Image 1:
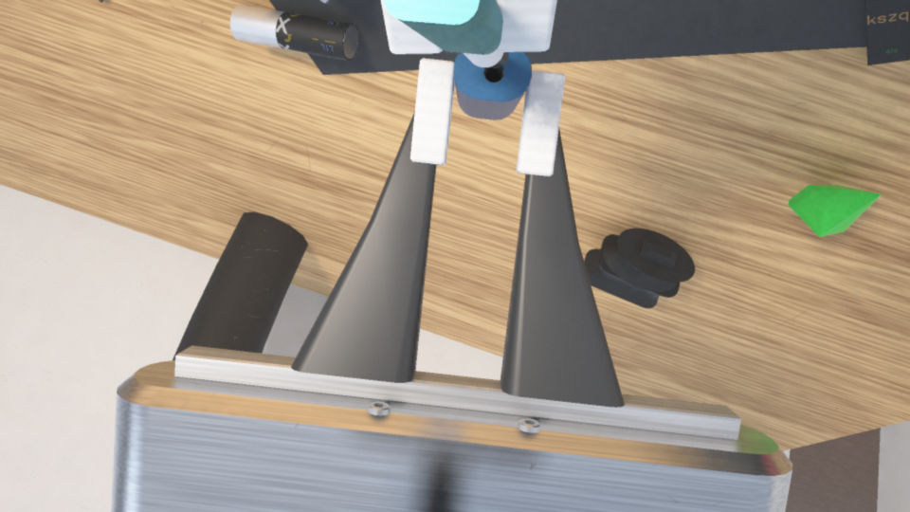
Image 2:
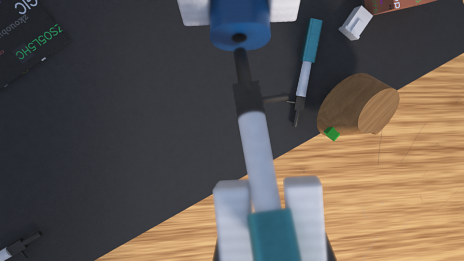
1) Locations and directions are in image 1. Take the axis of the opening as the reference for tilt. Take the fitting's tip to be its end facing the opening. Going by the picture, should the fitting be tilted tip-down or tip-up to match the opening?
tip-down
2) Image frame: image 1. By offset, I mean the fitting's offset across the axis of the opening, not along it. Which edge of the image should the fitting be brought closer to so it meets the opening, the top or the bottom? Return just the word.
bottom
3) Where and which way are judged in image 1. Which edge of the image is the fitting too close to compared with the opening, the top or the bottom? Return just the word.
top
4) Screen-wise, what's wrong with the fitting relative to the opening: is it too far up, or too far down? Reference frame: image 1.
It's too far up on the screen.
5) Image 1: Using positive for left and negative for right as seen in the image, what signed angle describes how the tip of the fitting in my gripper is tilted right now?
-7°
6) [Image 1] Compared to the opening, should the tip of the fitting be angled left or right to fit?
Left.
